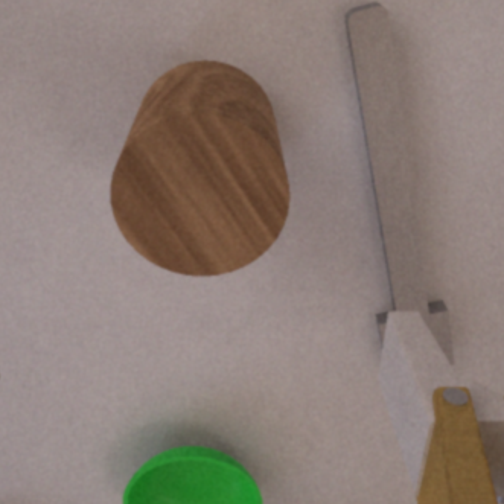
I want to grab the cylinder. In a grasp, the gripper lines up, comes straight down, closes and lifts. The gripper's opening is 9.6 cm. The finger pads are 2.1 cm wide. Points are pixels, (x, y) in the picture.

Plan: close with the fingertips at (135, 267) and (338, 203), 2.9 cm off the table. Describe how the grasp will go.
It slips out as the fingers close.
